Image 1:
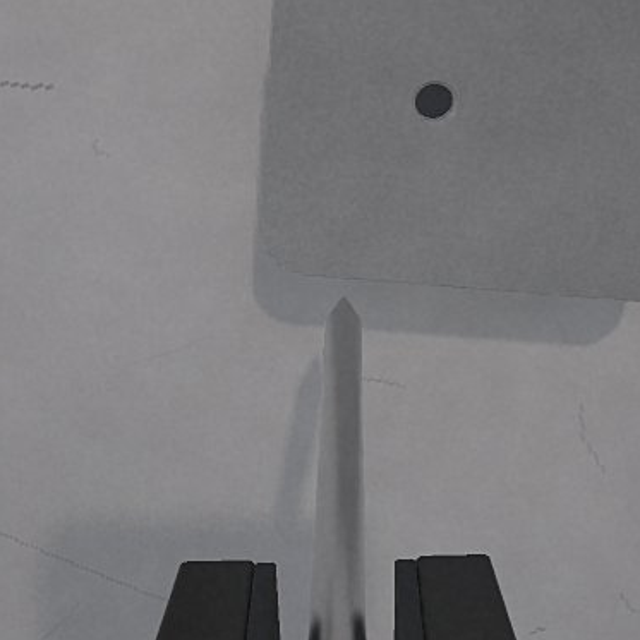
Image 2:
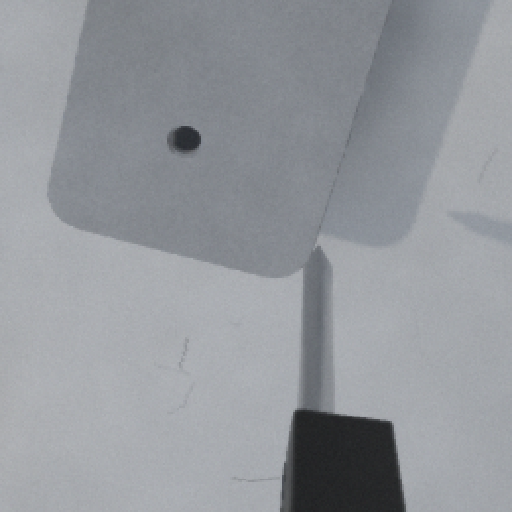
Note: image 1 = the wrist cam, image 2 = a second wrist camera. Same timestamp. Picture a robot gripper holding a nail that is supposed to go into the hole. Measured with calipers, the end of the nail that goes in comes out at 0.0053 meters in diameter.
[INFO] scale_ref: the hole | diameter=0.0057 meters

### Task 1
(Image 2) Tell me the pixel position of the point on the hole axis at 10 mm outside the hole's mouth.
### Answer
(176, 163)
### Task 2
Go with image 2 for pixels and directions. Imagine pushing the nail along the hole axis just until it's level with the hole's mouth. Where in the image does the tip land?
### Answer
(318, 227)
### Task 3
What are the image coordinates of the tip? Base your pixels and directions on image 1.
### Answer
(343, 298)
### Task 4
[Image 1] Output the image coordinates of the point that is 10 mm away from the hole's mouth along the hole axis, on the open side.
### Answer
(441, 124)
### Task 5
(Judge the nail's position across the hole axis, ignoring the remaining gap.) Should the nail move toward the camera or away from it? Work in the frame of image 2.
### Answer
toward
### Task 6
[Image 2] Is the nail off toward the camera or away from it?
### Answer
away
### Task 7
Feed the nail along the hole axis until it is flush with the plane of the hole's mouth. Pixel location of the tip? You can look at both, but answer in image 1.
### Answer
(343, 277)
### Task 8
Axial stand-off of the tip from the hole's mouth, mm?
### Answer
7.3 mm
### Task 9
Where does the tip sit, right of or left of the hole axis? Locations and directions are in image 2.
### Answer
right
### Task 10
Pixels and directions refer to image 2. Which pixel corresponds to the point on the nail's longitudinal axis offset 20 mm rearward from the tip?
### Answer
(317, 311)
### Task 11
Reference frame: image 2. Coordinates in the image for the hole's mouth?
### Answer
(185, 141)
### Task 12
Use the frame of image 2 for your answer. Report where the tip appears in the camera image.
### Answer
(318, 247)
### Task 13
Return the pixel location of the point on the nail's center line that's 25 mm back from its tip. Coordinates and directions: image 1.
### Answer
(342, 390)
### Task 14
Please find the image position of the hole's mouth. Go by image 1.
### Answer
(434, 103)
